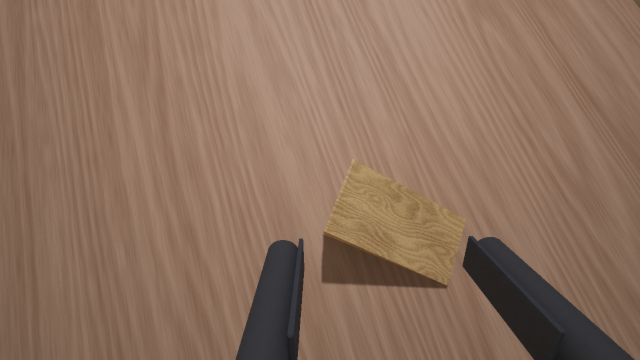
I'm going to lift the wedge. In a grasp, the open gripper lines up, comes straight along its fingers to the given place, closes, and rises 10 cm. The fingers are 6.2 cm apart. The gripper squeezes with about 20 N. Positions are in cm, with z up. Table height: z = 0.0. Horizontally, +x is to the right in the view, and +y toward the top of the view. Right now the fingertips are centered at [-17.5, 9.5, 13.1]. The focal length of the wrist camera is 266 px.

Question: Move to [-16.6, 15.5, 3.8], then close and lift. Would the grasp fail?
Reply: Yes.

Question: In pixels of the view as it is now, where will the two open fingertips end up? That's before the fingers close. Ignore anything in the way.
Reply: [324, 171] and [403, 170]

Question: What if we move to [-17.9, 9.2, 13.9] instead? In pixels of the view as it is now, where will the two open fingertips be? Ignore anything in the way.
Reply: [289, 262] and [464, 260]

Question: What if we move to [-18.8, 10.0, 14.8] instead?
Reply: [259, 240] and [449, 237]
